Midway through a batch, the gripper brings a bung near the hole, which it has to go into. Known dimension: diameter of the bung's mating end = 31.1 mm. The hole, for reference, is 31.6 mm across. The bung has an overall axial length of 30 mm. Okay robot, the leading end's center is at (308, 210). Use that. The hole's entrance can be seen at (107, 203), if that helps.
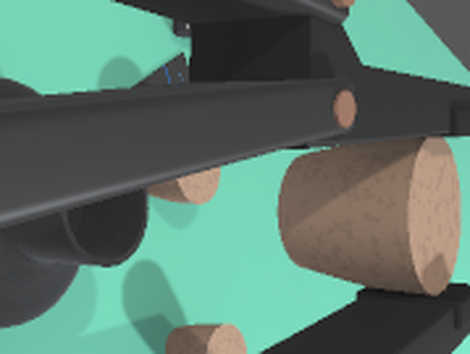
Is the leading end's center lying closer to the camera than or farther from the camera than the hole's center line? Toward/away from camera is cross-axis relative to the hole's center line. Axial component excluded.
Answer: closer

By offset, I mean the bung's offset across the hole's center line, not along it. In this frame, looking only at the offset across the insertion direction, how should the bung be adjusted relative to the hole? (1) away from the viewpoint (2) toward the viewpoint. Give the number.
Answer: 1

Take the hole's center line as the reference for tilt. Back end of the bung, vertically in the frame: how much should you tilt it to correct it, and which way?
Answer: 3°, up

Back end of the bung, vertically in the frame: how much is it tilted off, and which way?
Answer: 3°, down

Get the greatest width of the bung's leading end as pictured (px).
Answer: 114 px

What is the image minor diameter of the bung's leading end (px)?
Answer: 57 px

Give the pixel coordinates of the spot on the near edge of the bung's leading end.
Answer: (277, 211)

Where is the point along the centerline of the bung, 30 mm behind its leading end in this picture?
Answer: (435, 214)

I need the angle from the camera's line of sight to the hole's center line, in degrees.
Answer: 42°

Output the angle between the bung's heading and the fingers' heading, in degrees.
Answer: 93°

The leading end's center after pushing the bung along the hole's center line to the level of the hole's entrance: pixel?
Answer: (97, 211)

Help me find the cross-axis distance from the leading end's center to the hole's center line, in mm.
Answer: 5 mm
